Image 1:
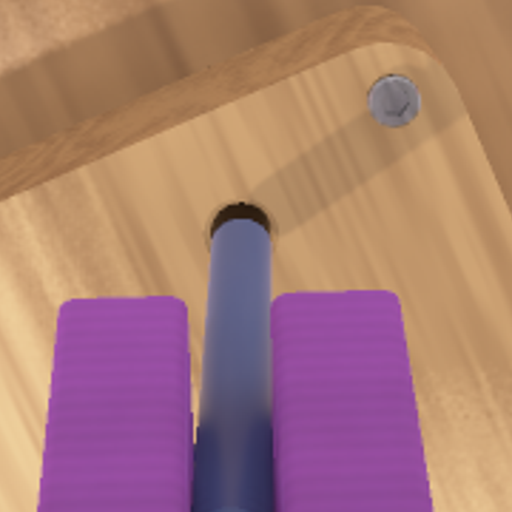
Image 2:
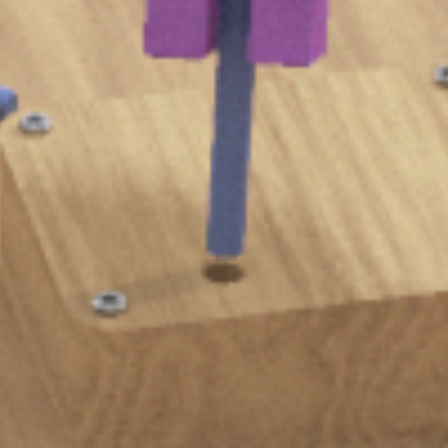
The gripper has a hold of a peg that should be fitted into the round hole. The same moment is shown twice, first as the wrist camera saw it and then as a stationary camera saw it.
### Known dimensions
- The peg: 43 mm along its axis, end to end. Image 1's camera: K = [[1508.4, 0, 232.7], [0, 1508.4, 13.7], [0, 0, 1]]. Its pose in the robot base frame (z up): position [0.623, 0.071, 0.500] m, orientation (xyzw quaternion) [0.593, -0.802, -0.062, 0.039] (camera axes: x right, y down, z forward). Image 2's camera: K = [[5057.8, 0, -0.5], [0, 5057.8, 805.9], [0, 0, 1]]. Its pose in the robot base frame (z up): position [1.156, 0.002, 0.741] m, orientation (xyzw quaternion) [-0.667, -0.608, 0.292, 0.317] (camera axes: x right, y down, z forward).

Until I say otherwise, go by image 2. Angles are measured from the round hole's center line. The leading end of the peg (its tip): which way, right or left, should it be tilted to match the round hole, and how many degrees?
Right, 1.7°
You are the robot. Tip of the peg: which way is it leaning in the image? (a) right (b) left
b
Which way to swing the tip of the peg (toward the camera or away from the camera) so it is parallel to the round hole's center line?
Away
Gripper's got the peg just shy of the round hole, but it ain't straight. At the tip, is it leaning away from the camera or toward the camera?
Toward
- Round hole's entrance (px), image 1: (241, 234)
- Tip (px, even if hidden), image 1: (241, 244)
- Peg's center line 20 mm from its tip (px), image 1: (237, 357)
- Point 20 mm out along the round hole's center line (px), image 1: (239, 310)
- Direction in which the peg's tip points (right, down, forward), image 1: [0.02, -0.28, 0.96]
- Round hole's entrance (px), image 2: (224, 269)
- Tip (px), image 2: (224, 251)
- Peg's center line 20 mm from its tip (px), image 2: (233, 113)
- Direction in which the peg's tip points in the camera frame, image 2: [-0.03, 0.85, 0.52]
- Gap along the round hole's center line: 3 mm
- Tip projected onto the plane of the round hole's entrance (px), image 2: (224, 269)
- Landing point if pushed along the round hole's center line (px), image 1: (241, 234)
